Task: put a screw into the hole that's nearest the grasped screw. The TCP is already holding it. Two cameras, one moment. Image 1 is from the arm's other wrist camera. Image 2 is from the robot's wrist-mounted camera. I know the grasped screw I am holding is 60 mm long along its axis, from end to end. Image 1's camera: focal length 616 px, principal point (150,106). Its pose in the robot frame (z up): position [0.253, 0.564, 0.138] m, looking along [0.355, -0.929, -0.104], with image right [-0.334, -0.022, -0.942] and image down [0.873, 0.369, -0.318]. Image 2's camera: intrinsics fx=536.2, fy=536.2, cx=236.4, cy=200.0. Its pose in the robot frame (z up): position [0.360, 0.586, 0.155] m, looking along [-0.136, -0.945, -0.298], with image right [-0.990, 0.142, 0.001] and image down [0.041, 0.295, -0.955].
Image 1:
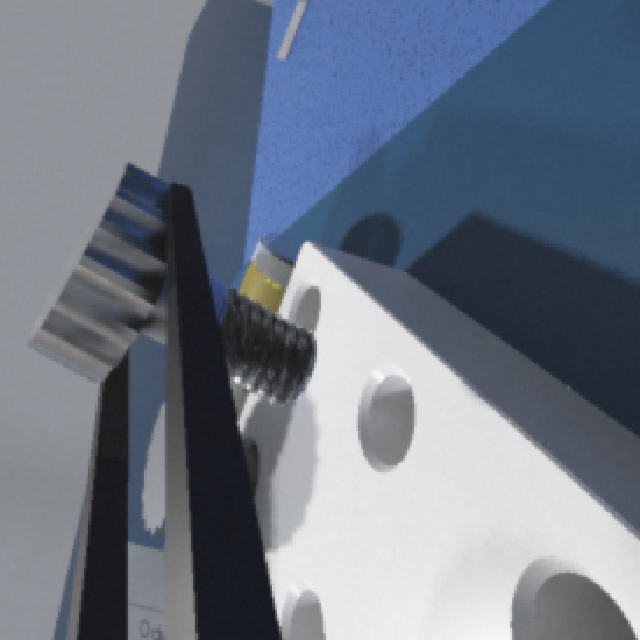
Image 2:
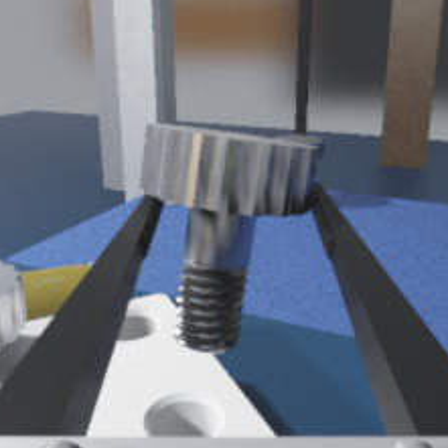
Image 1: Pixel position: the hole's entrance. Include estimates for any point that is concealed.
(384,416)
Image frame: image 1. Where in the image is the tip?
(295,369)
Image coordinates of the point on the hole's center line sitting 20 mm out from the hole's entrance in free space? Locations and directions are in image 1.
(312,395)
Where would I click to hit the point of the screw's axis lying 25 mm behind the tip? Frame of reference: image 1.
(206,320)
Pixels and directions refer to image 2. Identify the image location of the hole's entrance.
(184,418)
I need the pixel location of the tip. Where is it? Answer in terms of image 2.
(205,339)
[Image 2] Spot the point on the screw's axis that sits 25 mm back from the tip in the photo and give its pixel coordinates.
(216,257)
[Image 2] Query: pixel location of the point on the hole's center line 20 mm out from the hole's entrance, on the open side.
(182,362)
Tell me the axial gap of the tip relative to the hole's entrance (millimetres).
27.9
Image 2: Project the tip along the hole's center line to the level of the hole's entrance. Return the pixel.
(206,418)
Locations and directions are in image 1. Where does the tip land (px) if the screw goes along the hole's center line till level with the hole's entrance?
(398,400)
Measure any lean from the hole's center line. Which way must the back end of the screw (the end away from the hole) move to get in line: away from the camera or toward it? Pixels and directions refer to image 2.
Toward it
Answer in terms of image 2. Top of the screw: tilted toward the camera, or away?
Away
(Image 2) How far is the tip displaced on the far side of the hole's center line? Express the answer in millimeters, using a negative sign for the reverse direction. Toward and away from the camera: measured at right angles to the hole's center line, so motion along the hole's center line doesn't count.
-0.7
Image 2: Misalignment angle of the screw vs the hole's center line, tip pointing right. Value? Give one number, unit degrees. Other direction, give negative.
-9
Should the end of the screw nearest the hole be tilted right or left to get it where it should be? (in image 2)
right
